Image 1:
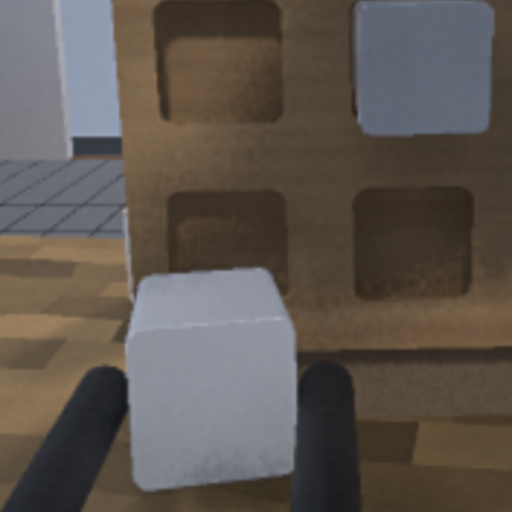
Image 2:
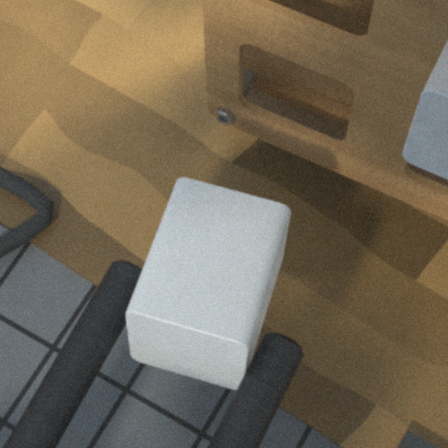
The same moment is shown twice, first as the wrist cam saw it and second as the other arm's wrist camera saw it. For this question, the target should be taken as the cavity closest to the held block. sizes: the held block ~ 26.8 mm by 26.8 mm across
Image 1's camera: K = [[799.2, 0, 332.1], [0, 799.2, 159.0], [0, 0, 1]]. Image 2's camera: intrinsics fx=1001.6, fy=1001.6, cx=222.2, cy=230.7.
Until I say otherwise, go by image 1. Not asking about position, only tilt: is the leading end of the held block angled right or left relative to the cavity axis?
Left
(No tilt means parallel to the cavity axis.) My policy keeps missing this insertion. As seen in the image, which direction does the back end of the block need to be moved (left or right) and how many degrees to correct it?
Left, 7 degrees
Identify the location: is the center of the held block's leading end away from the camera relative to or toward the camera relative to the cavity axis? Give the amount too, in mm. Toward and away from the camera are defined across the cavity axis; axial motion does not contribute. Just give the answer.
7.3 mm away
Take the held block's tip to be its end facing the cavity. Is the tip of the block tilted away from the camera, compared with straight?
Yes
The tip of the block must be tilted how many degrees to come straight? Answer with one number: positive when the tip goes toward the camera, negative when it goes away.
+10°
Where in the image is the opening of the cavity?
(227, 248)
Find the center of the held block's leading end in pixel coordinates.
(208, 335)
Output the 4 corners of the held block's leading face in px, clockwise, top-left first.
(137, 276), (271, 266), (276, 392), (144, 405)
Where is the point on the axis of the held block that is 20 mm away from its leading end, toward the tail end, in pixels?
(211, 370)
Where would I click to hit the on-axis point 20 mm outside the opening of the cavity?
(216, 278)
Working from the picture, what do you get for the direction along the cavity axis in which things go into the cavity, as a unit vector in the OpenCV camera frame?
[-0.01, -0.22, 0.98]
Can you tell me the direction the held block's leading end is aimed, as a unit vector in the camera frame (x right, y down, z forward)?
[-0.18, -0.10, 0.98]
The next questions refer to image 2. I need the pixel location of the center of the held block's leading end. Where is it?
(231, 220)
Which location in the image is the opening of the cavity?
(293, 97)
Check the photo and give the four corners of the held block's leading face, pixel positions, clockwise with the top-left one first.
(176, 174), (292, 205), (282, 262), (177, 233)
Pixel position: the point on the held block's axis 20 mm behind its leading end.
(206, 293)
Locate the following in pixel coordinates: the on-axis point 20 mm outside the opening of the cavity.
(256, 164)
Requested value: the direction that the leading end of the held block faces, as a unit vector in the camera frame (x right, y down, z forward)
[0.29, -0.83, 0.49]
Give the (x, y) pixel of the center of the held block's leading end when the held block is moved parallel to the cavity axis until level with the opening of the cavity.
(290, 113)
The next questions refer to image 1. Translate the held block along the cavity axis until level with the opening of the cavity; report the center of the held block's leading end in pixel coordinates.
(227, 278)
